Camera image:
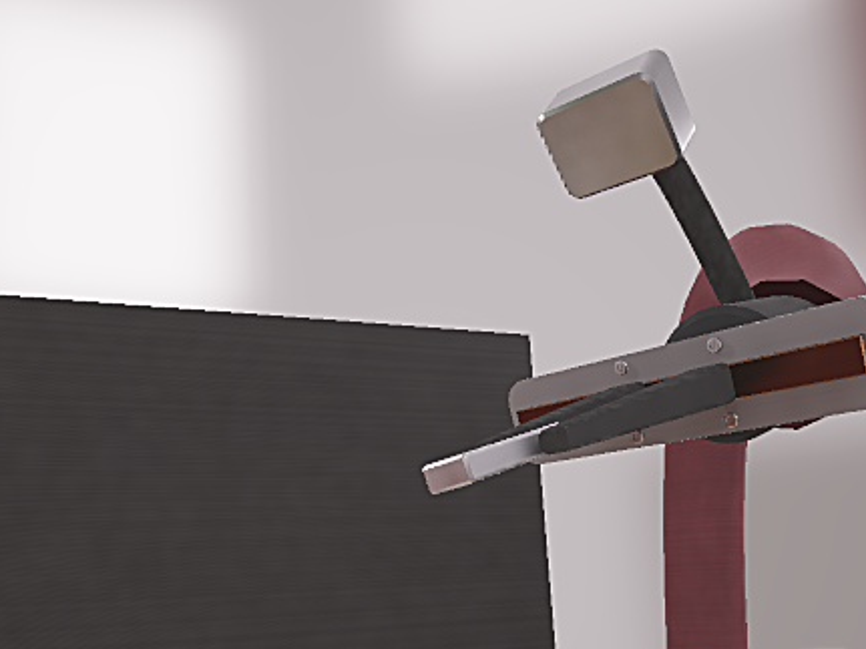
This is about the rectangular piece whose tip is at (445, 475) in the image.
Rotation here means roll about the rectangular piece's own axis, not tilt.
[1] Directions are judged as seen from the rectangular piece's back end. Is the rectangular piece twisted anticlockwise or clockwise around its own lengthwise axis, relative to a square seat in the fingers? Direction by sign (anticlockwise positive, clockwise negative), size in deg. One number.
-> -6
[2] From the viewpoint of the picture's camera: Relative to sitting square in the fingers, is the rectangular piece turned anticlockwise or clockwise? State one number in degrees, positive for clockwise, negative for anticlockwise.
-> -6
